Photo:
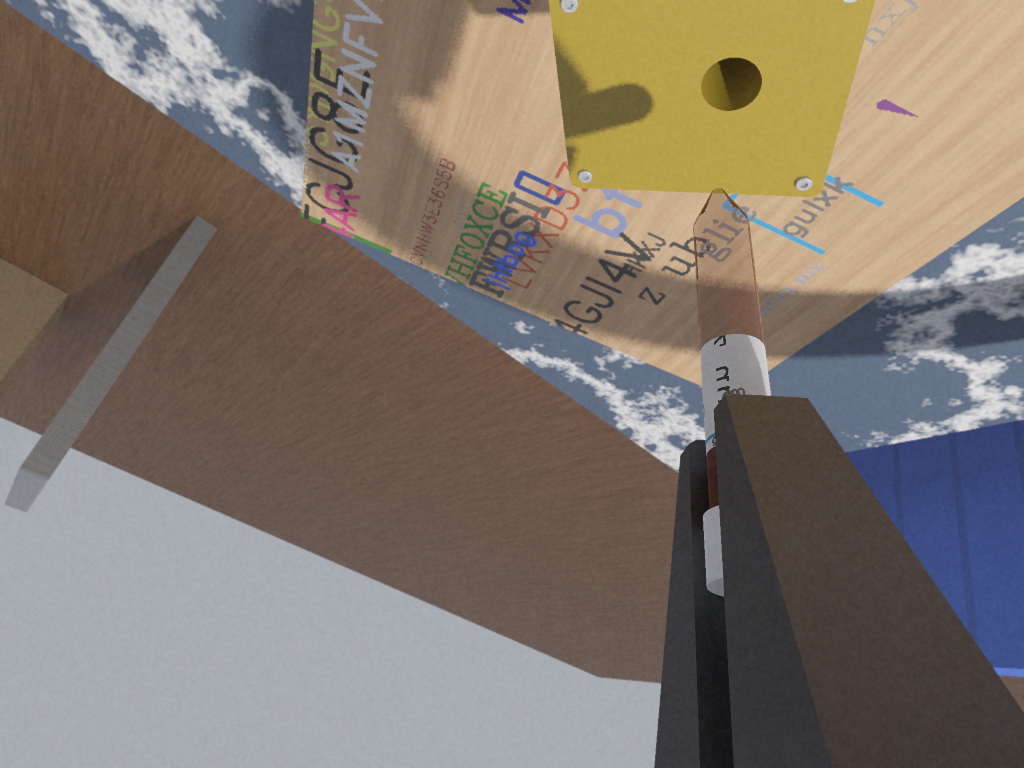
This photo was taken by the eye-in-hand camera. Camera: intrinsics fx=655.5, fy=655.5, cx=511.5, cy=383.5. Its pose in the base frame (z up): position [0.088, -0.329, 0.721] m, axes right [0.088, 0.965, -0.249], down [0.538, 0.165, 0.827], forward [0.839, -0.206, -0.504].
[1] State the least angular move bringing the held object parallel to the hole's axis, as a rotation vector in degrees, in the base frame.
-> [9, -1, 0]
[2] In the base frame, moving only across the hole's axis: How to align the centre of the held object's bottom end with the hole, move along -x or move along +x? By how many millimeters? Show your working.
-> Move right ≈ -0.3 mm, along [-0.07, 1.00, 0.00]
Move farther from the camera ≈ -0.3 mm, along [1.00, 0.07, 0.00]
x: -0.3 × -0.07 + -0.3 × 1.0 = -0.3 mm
So: 0.3 mm -x
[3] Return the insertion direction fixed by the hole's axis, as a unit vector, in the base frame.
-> [0.00, 0.00, -1.00]
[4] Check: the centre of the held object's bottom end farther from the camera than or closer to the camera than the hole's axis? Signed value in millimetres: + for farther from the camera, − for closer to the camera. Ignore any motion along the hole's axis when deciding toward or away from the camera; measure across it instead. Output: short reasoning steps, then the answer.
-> Leading end at (717, 192), hole at (731, 85)
Gap along the axis ≈ 41.8 mm
Pushed straight in, it lands at (732, 86)
Its miss has a component of 0.9 px farther from the camera
Scale that way ≈ 3.5 px/mm
Offset = 0.9 / 3.5 = 0.3 mm
So: +0.3
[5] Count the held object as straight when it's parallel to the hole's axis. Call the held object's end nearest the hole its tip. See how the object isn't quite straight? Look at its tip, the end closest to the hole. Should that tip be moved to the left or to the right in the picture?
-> Right
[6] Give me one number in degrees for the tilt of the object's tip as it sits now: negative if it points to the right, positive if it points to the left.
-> +9°
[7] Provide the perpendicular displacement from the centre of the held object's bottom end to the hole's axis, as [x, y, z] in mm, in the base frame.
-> [-0.2, -0.3, 0.0]
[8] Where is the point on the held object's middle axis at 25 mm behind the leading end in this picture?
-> (725, 274)
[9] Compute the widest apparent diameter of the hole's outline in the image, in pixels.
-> 62
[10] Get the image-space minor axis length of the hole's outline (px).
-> 52
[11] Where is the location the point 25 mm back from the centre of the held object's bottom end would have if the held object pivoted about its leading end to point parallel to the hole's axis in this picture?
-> (707, 272)
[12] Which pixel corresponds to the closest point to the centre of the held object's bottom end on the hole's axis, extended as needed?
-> (716, 192)
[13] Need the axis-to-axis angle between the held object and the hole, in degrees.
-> 9
